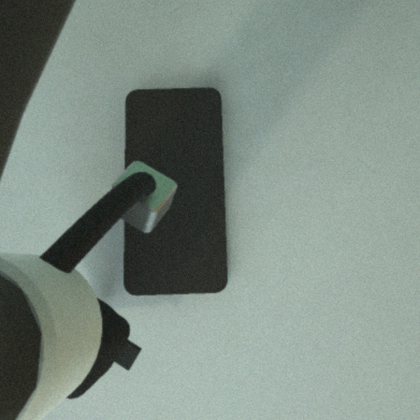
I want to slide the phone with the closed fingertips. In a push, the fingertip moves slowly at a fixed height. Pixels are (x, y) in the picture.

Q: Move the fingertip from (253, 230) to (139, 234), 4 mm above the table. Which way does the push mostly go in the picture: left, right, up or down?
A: left

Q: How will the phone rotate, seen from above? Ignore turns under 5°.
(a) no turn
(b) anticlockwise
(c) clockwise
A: c
